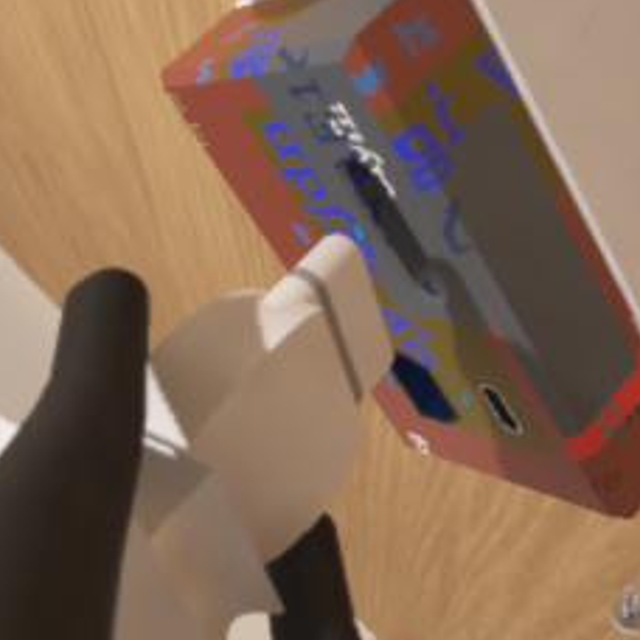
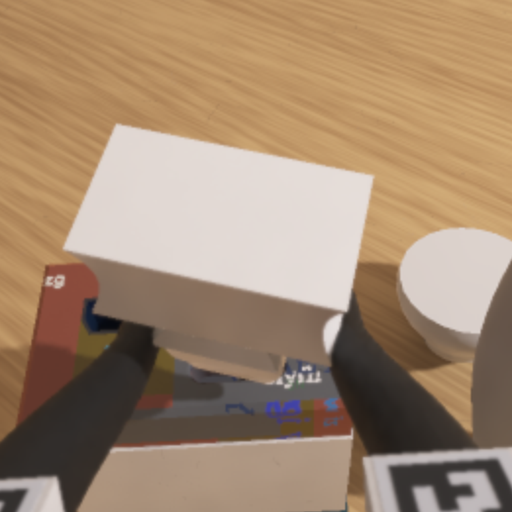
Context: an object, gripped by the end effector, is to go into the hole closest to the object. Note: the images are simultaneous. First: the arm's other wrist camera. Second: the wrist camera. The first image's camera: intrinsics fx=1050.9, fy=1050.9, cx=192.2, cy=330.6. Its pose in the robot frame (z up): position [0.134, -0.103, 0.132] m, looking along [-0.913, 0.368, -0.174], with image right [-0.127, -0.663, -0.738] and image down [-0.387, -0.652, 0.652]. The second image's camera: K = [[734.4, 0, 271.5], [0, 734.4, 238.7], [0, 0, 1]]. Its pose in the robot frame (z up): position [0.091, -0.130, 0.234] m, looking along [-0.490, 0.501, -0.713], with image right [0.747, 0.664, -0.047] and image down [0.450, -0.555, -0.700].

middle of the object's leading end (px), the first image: (361, 301)
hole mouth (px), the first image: (393, 233)
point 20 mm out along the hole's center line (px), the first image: (294, 334)
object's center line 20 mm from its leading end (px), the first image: (263, 408)
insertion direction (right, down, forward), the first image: [0.69, -0.67, 0.27]
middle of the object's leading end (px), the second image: (233, 365)
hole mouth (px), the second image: (237, 366)
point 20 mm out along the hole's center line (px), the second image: (230, 325)
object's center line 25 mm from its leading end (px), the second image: (230, 323)
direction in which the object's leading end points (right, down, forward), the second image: [-0.02, 0.49, 0.87]
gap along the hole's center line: 12.6 mm
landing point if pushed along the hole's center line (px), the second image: (237, 389)
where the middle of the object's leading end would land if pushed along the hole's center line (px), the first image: (425, 235)

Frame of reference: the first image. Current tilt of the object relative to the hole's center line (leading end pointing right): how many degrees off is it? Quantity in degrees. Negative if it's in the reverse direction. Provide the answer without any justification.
-1

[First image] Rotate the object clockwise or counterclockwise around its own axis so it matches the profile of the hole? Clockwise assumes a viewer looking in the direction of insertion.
counterclockwise

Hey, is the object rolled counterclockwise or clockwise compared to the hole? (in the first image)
clockwise

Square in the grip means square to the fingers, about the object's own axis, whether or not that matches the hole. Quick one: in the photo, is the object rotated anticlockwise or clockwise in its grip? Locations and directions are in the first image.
It's rotated clockwise in its grip.

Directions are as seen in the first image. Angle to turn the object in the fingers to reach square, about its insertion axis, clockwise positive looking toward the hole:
-16°

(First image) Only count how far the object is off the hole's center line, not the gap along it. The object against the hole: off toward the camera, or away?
toward the camera

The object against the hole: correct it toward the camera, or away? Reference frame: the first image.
away

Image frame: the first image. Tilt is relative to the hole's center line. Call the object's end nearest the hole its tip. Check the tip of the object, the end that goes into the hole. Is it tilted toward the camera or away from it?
Away from it

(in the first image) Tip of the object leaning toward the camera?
No
